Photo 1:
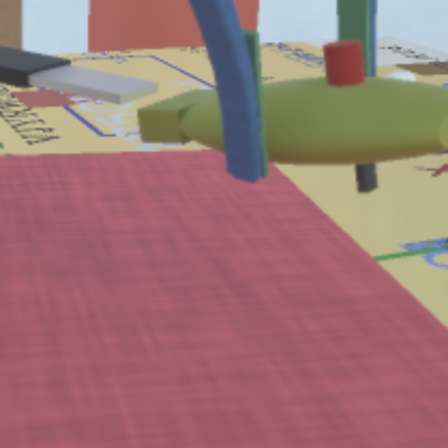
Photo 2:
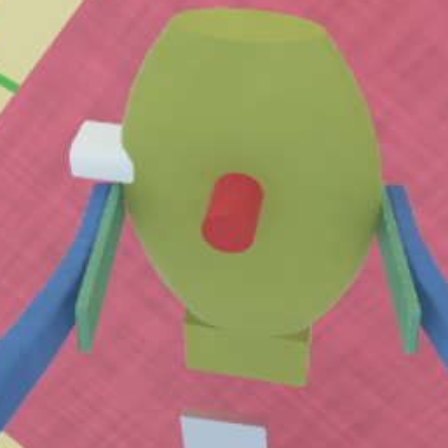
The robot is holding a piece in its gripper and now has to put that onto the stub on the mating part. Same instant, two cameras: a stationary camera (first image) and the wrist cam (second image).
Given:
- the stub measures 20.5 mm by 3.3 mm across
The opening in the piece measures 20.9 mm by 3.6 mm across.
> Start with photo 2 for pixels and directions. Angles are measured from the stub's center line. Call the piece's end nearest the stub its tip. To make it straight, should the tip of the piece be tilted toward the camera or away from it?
The tip should be tilted 13° toward the camera.
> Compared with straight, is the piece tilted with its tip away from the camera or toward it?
It's tilted with its tip away from the camera.
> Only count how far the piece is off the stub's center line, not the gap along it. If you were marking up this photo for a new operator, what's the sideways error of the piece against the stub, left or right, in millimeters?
Right, 7.1 mm
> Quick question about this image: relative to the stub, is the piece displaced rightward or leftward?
It's displaced rightward.
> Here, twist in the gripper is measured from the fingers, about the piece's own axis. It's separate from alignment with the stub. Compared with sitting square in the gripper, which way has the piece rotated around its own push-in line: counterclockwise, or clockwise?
It has rotated clockwise, by 10 degrees.
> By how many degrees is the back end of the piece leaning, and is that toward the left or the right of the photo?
3°, toward the right.
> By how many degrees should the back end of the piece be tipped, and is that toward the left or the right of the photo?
3°, toward the left.
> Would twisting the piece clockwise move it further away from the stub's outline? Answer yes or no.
No
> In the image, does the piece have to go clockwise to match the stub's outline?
Yes.
